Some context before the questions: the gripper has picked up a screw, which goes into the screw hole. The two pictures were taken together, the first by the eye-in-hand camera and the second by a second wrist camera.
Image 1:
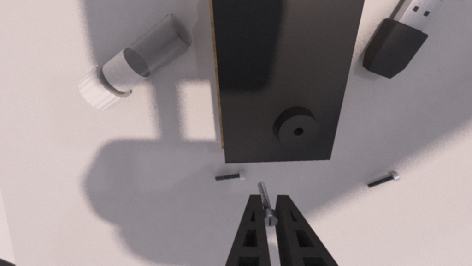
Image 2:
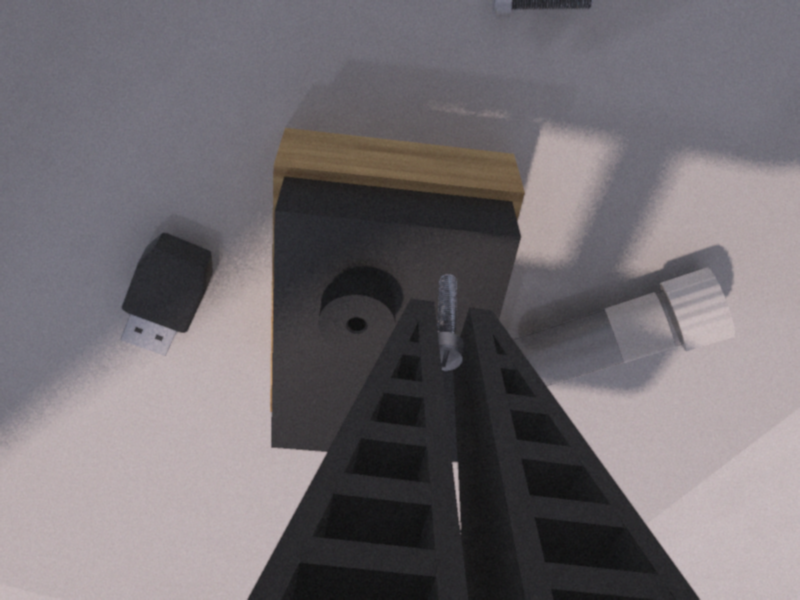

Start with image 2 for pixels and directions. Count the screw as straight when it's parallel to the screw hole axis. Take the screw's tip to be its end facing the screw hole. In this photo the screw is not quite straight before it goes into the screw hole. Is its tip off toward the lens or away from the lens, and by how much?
Toward the lens, 4°
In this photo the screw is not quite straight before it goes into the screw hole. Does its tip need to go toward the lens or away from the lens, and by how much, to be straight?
Away from the lens, 4°
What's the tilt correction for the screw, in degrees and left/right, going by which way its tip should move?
4° left
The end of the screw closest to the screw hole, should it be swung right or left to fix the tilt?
It should be swung left.
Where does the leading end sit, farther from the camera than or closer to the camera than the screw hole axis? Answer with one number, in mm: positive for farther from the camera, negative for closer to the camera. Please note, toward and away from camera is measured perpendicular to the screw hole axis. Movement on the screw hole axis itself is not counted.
-16.5
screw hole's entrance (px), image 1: (298, 132)
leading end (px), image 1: (261, 184)
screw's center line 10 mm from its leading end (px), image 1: (265, 202)
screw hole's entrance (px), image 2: (356, 325)
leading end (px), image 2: (448, 280)
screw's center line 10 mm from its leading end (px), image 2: (446, 320)
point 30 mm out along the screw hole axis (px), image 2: (347, 445)
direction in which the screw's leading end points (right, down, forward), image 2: [0.08, -0.66, 0.74]
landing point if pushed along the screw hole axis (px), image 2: (445, 254)
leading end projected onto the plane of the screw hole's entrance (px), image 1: (259, 170)
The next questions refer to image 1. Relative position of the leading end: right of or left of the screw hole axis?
left
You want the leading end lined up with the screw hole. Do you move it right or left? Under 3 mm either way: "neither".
right
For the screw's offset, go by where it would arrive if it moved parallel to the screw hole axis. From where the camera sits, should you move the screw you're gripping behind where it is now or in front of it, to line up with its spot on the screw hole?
In front
